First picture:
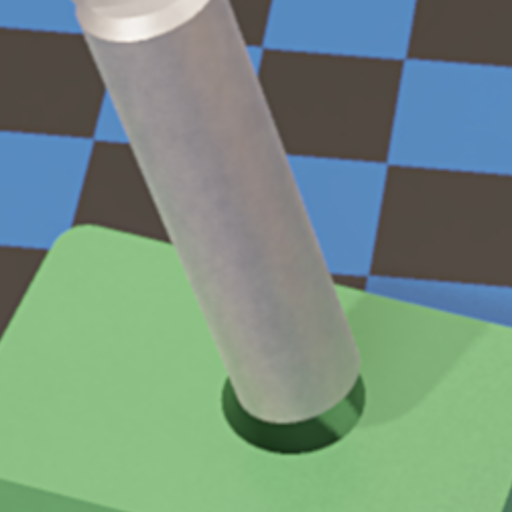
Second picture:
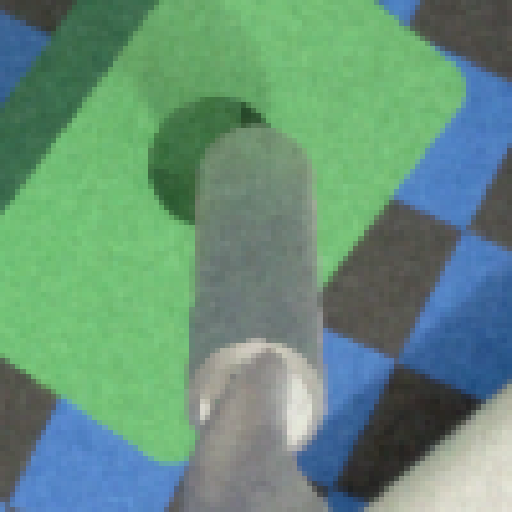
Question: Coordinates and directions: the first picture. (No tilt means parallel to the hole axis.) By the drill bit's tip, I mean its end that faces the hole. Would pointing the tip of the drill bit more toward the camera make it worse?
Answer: Yes
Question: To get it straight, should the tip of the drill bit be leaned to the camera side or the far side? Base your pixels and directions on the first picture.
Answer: Lean it 6° to the far side.
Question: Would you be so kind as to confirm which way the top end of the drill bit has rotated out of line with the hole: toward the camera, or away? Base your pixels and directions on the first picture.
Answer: Away
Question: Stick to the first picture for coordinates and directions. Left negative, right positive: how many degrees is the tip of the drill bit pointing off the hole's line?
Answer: 13°
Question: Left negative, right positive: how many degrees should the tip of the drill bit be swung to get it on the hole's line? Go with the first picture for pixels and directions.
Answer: -13°
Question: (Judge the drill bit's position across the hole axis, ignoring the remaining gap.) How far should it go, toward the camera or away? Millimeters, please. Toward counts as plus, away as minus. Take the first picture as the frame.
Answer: -3 mm
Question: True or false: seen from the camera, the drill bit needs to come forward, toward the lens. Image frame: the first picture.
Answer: False
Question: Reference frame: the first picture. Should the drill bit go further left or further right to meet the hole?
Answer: left
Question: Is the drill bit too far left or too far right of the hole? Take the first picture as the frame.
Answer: right
